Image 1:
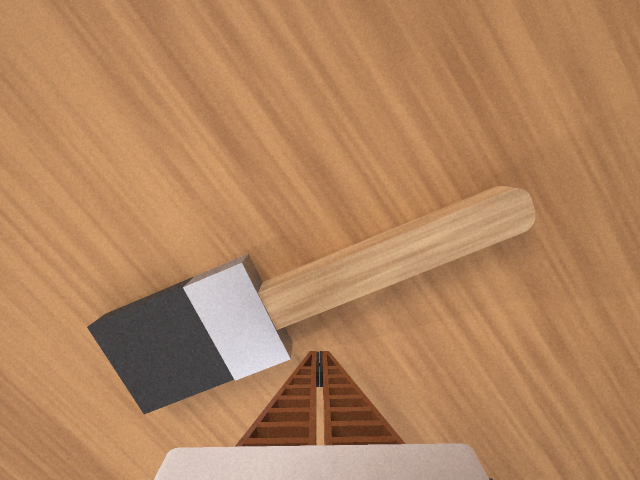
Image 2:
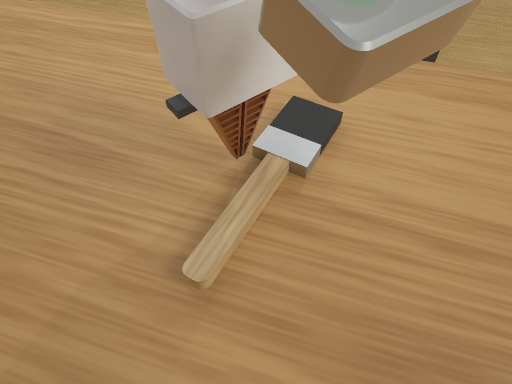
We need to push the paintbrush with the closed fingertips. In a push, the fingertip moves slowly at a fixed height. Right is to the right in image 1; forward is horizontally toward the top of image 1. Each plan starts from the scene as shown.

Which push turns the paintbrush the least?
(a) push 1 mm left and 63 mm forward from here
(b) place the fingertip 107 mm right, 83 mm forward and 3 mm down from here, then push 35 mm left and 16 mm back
(b)

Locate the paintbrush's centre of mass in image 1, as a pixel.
(272, 304)

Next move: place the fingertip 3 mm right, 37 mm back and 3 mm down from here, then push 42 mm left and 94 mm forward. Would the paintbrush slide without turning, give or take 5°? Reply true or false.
false

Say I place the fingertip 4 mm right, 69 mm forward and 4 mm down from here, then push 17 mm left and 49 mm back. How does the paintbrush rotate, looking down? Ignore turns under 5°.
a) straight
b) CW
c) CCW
b
